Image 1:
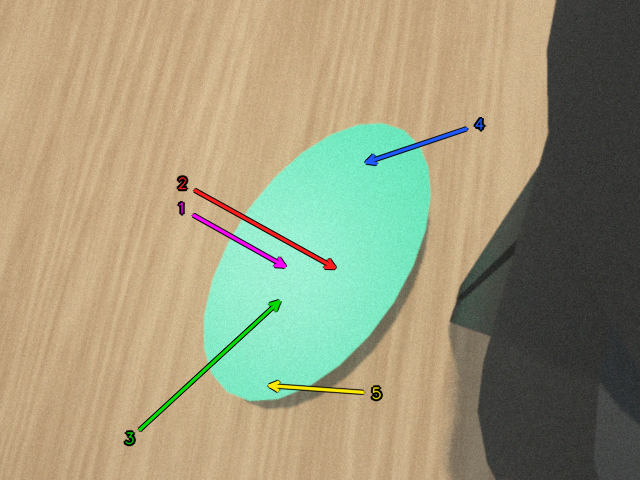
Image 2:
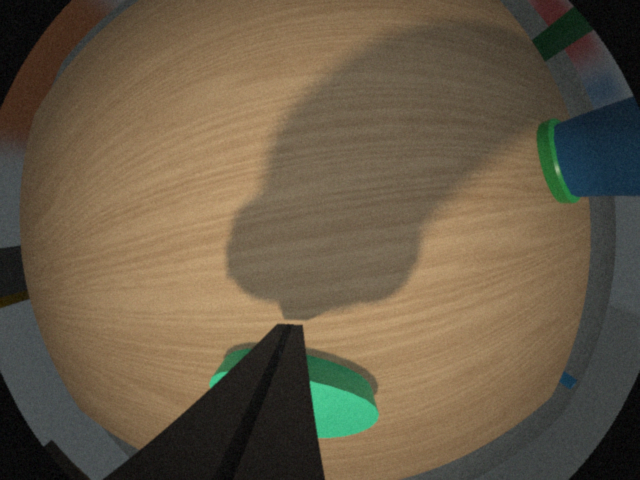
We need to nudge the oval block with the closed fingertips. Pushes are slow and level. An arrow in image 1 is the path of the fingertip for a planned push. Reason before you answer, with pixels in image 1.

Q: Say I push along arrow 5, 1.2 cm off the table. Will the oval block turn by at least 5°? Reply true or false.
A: Center of mass: [320, 260]
Path: [362, 392] to [270, 385]
Looking along the push, its line passes 4.9 cm left of the center of mass.
Pushing on the left turns it clockwise.
Answer: true
